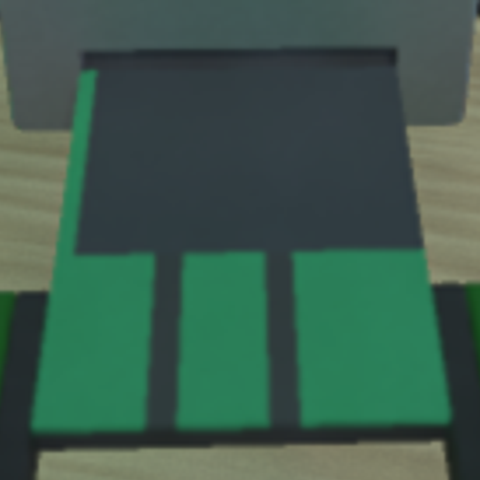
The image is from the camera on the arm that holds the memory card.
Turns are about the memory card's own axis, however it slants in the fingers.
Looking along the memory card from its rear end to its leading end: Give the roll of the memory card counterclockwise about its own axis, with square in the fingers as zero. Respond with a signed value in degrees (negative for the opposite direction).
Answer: 0
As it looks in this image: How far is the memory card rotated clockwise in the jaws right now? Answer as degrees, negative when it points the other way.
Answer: 0
